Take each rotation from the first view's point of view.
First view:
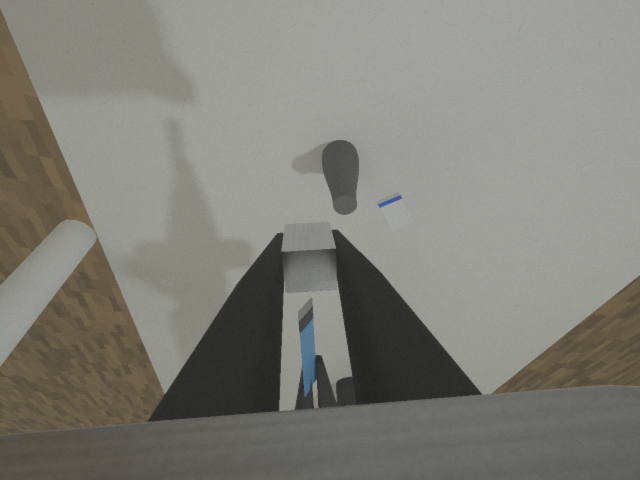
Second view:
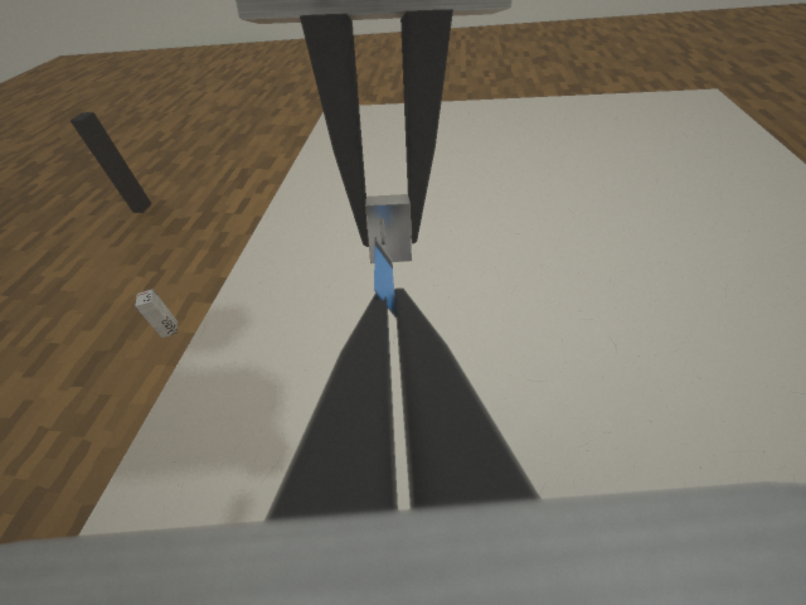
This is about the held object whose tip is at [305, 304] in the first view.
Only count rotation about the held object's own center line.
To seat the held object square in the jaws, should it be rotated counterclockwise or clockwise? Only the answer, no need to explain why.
Counterclockwise
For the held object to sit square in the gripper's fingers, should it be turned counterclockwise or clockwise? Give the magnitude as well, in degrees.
Counterclockwise, 31 deg
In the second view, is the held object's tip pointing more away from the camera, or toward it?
Away
